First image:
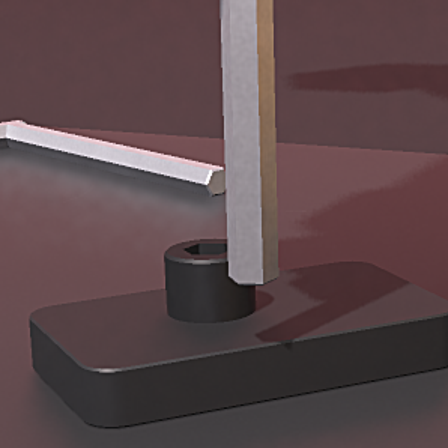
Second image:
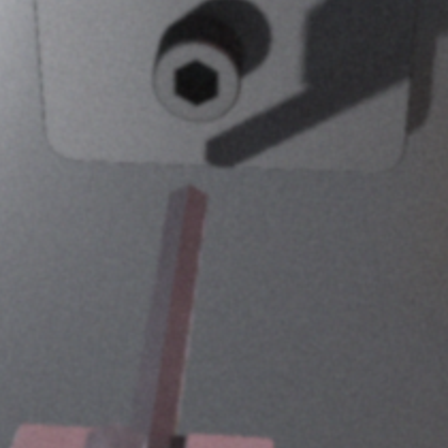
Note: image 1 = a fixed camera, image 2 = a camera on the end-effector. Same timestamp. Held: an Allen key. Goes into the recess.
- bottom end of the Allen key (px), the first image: [253, 279]
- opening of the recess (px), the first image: [208, 249]
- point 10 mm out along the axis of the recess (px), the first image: [205, 175]
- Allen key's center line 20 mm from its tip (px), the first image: [249, 119]
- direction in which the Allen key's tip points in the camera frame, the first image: [0.03, 0.96, 0.29]
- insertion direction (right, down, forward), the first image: [0.04, 0.97, 0.22]
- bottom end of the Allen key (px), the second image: [188, 201]
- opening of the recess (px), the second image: [196, 83]
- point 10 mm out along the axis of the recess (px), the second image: [190, 117]
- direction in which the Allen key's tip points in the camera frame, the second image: [0.02, -0.68, 0.73]
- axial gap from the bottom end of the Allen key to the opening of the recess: 0.03 cm
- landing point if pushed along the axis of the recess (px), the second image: [189, 199]
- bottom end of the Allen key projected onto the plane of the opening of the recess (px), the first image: [253, 281]
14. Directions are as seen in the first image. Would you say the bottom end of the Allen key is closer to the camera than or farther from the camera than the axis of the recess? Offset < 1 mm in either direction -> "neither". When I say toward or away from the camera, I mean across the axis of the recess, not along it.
closer
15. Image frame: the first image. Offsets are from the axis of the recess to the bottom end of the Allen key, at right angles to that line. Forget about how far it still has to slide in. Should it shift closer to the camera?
No
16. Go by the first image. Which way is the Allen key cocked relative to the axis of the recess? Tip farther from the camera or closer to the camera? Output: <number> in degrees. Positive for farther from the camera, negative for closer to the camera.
4
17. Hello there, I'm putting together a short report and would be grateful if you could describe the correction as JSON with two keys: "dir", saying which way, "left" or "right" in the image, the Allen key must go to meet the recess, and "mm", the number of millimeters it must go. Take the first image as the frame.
{"dir": "left", "mm": 5.5}
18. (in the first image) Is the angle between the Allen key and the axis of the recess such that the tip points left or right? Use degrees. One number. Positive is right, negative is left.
-1
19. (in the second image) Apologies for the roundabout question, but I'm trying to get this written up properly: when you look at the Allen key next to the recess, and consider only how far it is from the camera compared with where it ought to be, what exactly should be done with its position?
Move it closer to the camera
